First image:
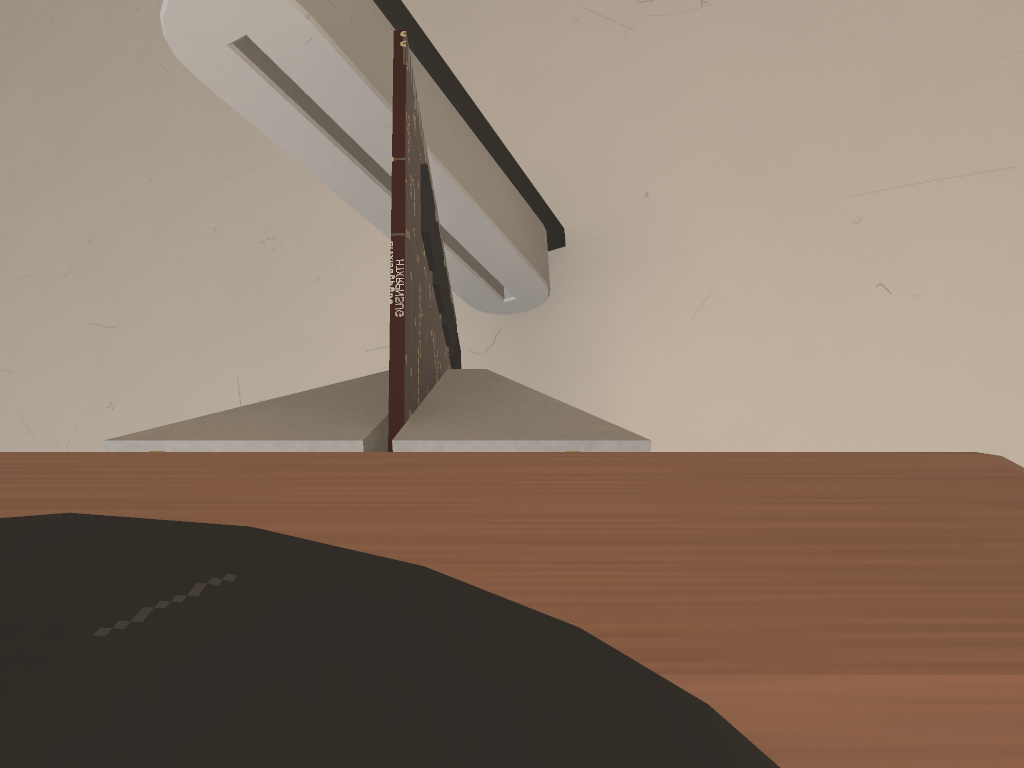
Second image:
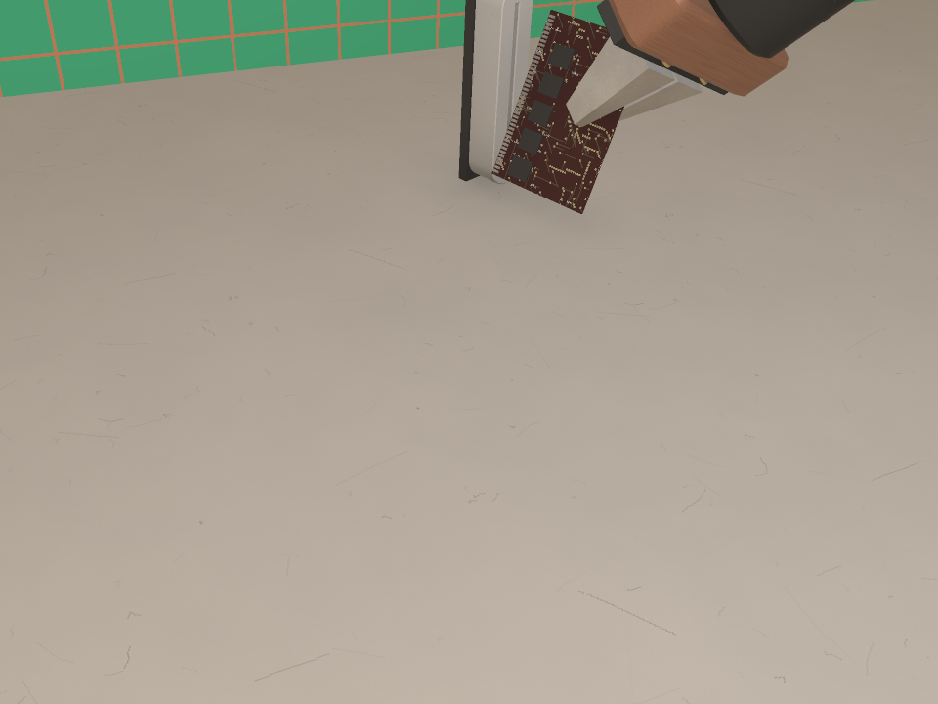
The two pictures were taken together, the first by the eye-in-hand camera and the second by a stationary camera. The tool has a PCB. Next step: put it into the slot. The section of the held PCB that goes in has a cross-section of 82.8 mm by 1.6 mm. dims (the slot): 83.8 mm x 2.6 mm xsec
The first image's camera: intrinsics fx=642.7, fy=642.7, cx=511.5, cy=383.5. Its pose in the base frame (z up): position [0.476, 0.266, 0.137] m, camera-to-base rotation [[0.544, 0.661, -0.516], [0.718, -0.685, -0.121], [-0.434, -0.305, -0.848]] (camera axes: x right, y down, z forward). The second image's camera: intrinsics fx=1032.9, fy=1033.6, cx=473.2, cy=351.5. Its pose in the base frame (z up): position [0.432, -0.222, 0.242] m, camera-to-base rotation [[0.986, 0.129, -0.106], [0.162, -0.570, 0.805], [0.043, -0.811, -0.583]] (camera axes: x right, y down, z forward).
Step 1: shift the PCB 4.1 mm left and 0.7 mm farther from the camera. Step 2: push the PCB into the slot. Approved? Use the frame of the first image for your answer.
Not yet. Twist the PCB 26 deg counterclockwise, as seen from its tail end. Then make that move, and slide it straight in.
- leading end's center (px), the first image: (435, 220)
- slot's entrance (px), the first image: (413, 208)
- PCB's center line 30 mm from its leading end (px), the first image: (437, 366)
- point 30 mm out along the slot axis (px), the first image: (410, 352)
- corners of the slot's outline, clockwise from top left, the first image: (238, 51), (252, 44), (512, 296), (502, 299)
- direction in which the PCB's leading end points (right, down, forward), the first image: [-0.06, -0.93, 0.36]
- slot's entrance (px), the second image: (511, 90)
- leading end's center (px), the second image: (521, 93)
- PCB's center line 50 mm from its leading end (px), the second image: (602, 125)
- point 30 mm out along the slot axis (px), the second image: (558, 108)
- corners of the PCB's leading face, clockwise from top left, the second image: (549, 13), (551, 14), (494, 170), (492, 169)
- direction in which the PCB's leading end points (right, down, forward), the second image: [-0.73, -0.43, 0.53]
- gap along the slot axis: 2.9 mm
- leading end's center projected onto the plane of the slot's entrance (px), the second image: (516, 91)
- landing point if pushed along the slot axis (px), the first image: (435, 207)
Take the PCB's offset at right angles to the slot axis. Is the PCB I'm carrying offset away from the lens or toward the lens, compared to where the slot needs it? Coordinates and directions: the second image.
It's offset away from the lens.
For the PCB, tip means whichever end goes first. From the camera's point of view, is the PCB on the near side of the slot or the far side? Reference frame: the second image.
The far side.
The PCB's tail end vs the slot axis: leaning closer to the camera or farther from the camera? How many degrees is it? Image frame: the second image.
farther, 1 deg
